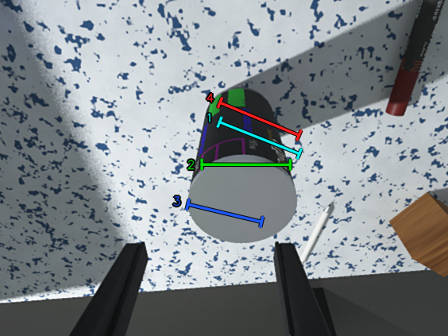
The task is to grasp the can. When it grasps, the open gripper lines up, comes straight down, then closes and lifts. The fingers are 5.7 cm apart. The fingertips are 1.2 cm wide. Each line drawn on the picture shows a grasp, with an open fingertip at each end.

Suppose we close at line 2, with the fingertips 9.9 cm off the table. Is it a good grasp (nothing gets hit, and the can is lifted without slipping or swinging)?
No
